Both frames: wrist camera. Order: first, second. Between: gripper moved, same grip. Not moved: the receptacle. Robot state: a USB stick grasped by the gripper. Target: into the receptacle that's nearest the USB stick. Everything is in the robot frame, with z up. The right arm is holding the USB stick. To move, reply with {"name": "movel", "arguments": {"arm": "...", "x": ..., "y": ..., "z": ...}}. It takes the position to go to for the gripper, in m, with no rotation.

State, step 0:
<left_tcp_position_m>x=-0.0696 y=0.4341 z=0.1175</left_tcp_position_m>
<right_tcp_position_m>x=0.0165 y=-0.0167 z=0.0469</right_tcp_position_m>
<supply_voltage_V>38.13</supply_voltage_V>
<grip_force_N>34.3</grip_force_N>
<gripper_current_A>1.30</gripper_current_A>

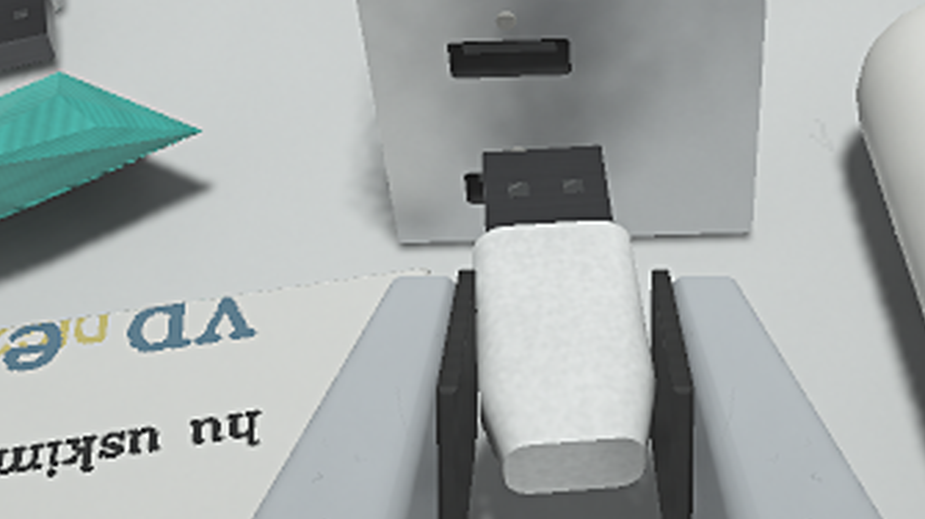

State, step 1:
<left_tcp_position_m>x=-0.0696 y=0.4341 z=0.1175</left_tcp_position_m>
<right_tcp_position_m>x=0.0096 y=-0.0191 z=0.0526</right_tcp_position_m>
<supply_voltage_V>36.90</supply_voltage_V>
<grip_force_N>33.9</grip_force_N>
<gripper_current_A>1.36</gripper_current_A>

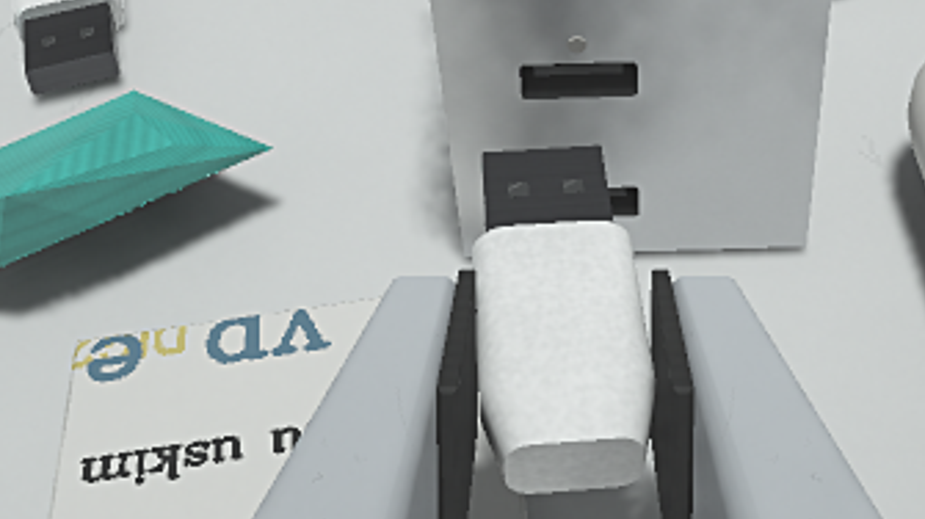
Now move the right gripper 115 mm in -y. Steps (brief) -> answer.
Now at x=0.0096 y=-0.0191 z=0.0526
Move by x=0.0000 y=-0.1150 z=0.0000
x: 0.0096 + 0.0000 = 0.0096
y: -0.0191 - 0.1150 = -0.1341
z: 0.0526 + 0.0000 = 0.0526
Answer: {"name": "movel", "arguments": {"arm": "right", "x": 0.0096, "y": -0.1341, "z": 0.0526}}
